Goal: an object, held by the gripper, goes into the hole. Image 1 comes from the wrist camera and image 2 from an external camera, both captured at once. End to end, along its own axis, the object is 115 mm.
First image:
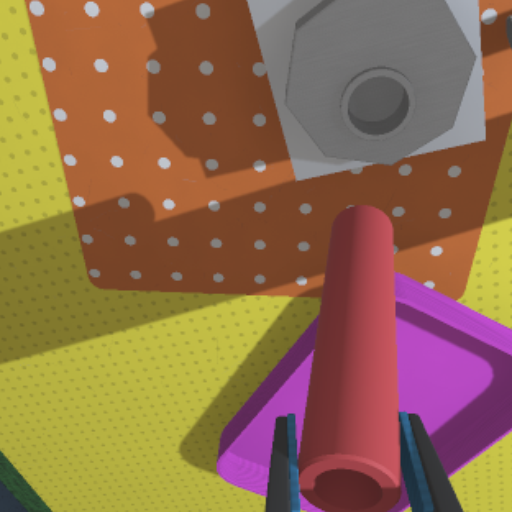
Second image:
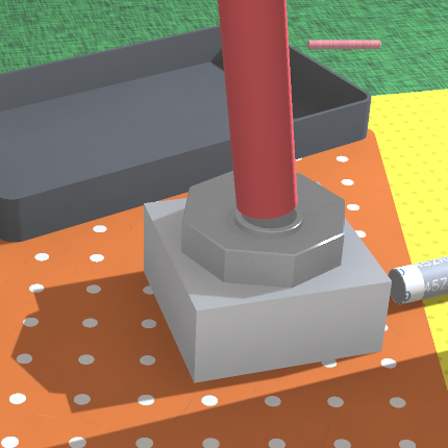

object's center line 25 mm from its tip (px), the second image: (262, 148)
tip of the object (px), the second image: (266, 202)
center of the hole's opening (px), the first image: (378, 106)
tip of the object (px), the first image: (361, 231)
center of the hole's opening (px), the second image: (268, 213)
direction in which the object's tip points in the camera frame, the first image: [0.17, -0.54, 0.82]

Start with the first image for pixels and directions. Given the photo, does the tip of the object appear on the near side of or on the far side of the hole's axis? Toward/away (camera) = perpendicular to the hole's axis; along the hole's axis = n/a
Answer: far side

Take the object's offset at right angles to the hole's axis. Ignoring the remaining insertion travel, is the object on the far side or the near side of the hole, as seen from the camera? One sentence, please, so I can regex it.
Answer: It is on the far side.
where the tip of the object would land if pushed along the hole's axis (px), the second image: (262, 265)
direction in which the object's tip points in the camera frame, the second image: [0.07, 0.82, 0.57]
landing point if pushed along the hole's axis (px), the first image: (355, 194)
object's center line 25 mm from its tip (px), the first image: (359, 266)

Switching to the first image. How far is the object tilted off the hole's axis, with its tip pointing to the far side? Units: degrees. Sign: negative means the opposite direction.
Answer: 3

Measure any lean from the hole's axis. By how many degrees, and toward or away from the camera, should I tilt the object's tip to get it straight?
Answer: 3 degrees, toward the camera.

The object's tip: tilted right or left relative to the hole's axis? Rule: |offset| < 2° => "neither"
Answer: right

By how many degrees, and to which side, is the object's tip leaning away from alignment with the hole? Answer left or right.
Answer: 7 degrees, right

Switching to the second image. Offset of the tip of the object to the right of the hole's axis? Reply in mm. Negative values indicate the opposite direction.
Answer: -1.2

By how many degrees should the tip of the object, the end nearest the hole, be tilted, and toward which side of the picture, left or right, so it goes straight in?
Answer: 7° to the left

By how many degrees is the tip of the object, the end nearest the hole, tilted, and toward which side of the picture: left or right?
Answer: 7° to the right
